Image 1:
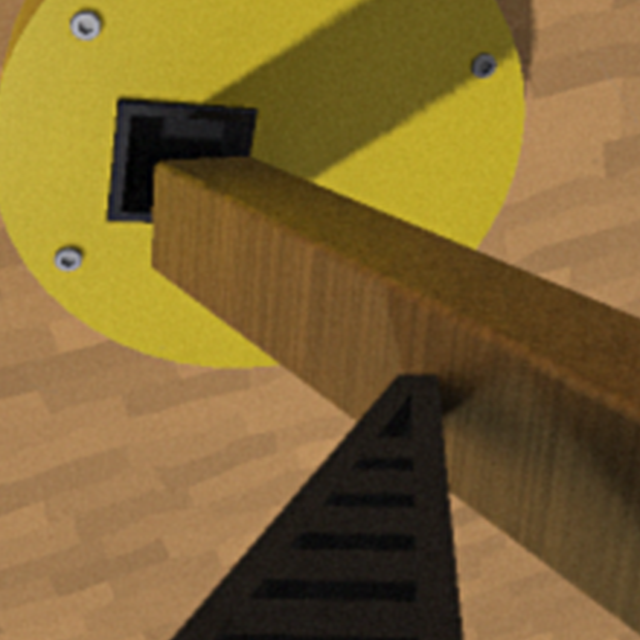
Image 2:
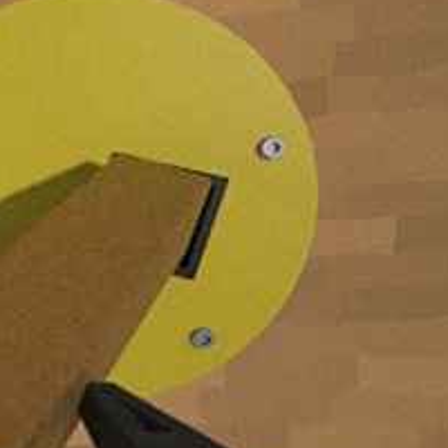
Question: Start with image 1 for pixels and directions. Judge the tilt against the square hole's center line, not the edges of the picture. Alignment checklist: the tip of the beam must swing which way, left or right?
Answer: right
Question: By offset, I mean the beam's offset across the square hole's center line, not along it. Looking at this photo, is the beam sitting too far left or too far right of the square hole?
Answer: It's sitting too far right.
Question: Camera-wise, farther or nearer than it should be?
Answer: Farther
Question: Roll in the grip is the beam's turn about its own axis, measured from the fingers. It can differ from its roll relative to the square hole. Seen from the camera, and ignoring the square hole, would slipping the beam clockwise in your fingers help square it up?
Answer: No
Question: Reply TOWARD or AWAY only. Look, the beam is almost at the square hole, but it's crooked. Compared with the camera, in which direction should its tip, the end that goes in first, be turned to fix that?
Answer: TOWARD
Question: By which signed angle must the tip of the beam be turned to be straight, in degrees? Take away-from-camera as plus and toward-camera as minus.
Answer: -11.0°
